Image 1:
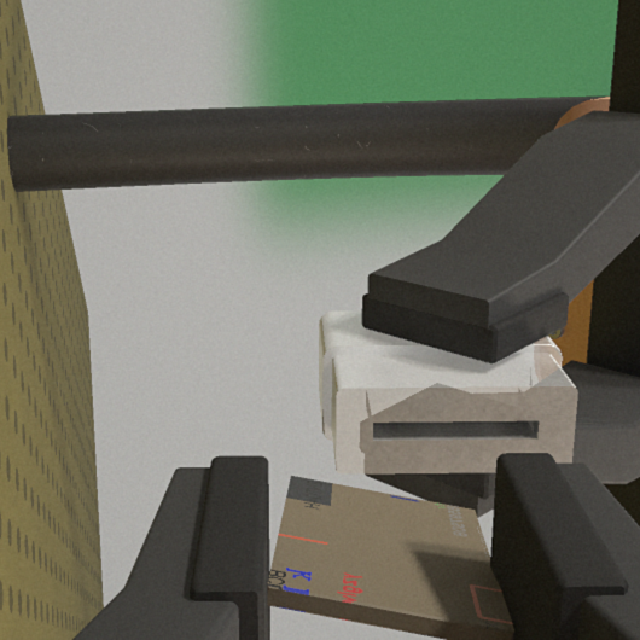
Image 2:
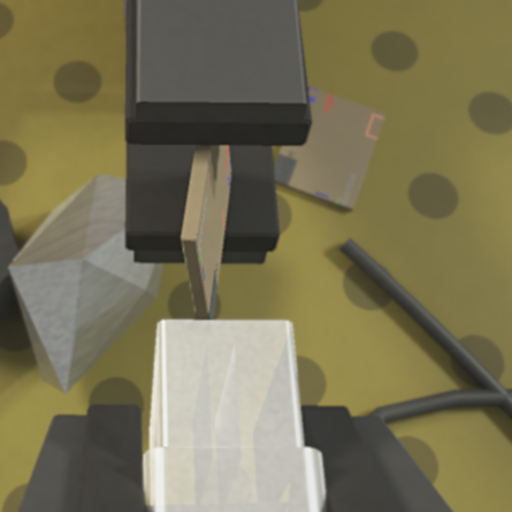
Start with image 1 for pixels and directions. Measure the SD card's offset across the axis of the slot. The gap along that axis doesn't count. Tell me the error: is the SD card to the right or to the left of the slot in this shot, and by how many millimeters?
To the left, 13 millimeters

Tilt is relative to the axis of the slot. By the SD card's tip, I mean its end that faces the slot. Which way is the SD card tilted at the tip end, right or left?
Right

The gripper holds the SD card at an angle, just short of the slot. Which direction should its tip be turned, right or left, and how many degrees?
Left, 1.6 degrees

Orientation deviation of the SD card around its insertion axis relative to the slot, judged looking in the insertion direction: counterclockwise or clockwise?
clockwise

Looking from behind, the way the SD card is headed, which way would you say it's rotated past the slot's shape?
Clockwise.

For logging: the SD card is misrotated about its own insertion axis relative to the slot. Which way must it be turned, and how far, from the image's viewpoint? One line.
counterclockwise 9.8 degrees

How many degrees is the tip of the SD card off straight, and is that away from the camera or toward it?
10.0°, away from the camera

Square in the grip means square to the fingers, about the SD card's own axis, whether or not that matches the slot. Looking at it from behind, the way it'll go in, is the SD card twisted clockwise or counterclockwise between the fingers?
clockwise

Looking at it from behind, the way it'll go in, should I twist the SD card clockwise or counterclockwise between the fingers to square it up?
counterclockwise

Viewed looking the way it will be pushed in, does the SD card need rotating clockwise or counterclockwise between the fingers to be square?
counterclockwise
